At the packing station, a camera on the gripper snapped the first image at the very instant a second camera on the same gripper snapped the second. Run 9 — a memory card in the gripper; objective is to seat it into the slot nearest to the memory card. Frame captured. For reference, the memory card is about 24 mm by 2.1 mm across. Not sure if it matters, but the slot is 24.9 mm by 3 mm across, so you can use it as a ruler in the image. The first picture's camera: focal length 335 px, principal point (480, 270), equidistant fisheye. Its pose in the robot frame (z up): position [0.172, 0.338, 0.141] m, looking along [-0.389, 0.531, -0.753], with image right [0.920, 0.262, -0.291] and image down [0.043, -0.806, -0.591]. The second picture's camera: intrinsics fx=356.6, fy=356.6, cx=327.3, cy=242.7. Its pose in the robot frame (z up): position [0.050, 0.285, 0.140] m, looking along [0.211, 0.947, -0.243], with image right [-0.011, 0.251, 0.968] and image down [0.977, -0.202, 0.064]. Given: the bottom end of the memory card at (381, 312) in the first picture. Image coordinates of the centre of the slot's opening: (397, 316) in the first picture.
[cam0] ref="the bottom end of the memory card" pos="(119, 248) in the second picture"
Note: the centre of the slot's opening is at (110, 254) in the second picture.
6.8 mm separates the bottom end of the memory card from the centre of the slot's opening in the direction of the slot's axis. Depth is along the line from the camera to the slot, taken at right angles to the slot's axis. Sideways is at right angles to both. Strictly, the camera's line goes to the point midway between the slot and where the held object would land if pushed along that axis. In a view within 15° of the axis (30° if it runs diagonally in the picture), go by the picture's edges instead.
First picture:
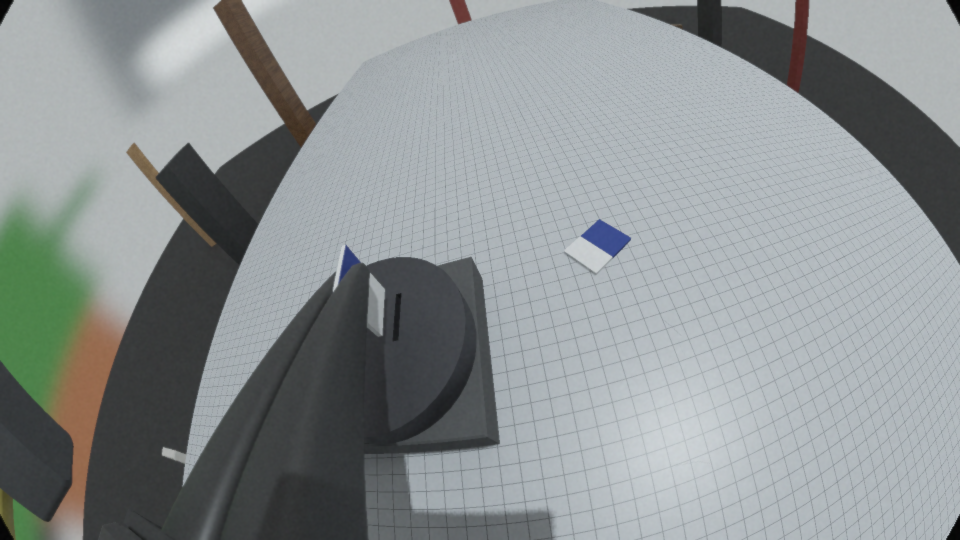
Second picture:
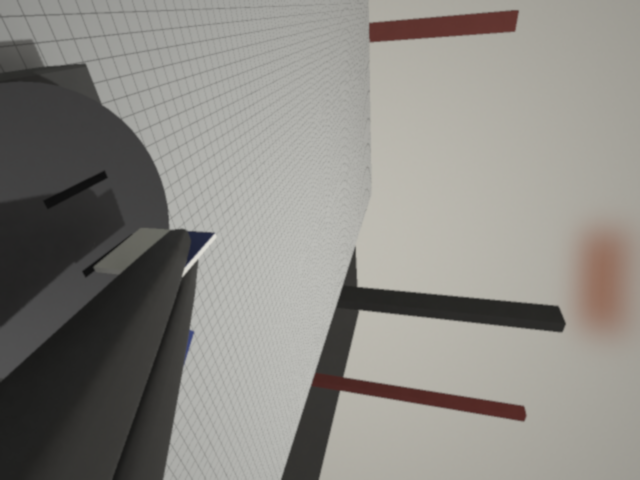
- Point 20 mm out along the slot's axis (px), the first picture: (373, 291)
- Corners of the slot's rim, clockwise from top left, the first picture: (396, 294), (401, 292), (398, 340), (392, 341)
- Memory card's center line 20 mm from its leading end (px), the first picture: (356, 286)
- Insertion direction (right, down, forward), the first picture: [0.29, 0.59, 0.75]
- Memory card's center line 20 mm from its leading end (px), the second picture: (168, 252)
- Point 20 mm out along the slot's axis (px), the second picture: (156, 258)
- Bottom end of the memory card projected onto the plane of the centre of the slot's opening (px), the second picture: (103, 247)
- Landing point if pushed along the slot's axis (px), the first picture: (389, 320)

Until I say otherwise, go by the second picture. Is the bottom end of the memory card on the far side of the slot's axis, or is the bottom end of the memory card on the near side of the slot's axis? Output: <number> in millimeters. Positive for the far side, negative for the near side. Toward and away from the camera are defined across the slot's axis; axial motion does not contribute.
-3.2

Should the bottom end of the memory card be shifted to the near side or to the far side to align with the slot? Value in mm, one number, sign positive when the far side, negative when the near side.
+3.2

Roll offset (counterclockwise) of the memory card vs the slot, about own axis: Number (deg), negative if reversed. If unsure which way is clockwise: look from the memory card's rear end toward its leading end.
+3

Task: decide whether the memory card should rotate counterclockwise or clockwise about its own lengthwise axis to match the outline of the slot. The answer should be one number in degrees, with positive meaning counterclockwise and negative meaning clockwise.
-3
